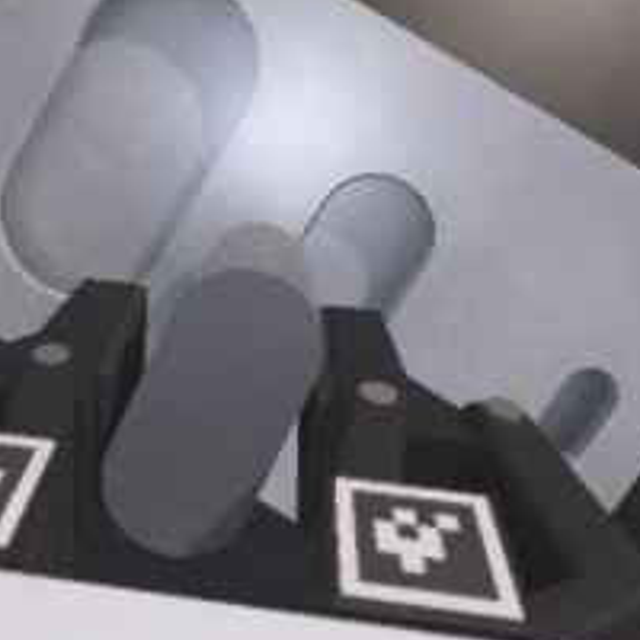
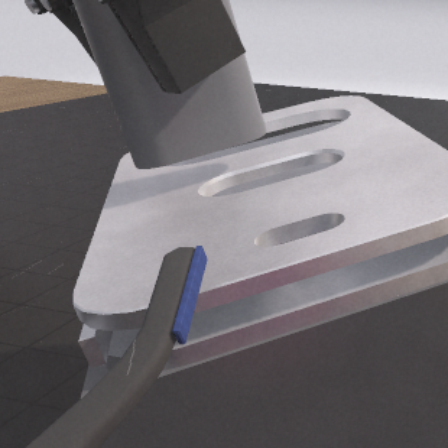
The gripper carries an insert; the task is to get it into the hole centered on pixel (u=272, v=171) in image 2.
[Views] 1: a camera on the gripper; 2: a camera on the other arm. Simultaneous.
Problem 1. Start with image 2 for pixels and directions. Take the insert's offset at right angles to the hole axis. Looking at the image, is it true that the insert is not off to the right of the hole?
Yes
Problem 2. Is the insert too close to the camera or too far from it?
Too far
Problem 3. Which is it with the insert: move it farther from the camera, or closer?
Move it closer to the camera, 15.1 mm.
